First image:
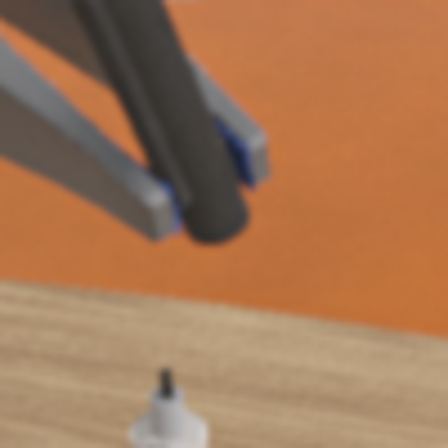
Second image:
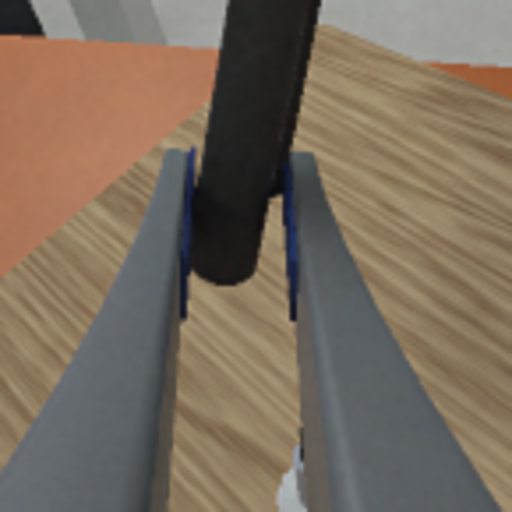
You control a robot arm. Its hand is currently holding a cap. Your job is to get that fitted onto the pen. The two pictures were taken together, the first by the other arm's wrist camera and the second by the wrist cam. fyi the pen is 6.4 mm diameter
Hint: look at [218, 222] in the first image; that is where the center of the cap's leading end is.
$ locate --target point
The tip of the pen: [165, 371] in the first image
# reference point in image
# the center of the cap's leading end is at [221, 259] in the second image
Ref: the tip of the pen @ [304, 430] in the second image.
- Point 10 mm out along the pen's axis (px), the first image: [163, 326]
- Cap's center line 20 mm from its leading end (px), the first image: [180, 134]
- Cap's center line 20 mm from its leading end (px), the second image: [240, 152]
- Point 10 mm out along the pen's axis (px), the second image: [295, 383]
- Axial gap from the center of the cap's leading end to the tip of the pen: 31 mm
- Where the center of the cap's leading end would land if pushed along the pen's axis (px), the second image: [255, 408]
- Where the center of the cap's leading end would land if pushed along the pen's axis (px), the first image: [220, 369]

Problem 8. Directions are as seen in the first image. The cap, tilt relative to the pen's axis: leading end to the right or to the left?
Right

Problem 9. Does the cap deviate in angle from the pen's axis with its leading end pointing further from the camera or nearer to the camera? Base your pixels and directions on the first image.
Further

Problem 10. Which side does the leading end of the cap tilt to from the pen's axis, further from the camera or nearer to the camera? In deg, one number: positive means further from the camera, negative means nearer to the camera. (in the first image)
10

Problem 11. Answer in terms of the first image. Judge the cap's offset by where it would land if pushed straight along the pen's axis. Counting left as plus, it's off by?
-9 mm

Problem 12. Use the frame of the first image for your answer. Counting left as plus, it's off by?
-9 mm
